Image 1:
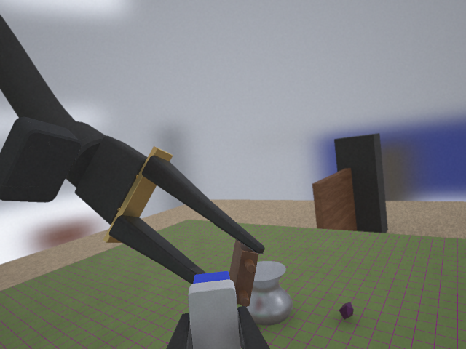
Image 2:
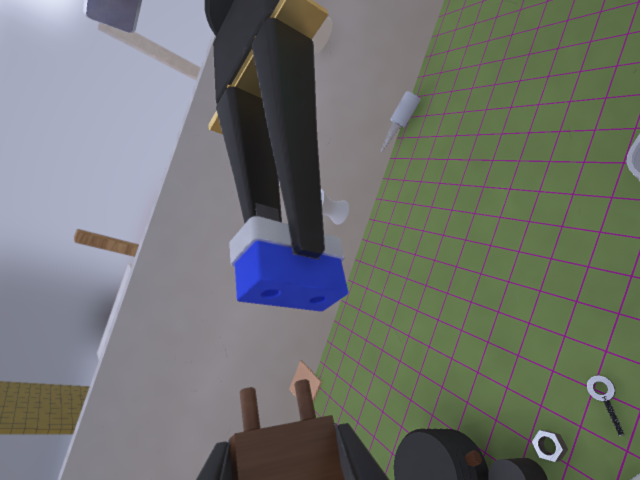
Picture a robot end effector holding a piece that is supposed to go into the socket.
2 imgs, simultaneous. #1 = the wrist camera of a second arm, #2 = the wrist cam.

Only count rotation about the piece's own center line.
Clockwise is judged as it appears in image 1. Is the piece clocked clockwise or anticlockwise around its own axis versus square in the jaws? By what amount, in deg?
17° anticlockwise

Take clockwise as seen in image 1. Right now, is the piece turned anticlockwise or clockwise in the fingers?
Anticlockwise

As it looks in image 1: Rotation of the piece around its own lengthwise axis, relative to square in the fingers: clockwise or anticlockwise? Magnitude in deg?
17° anticlockwise
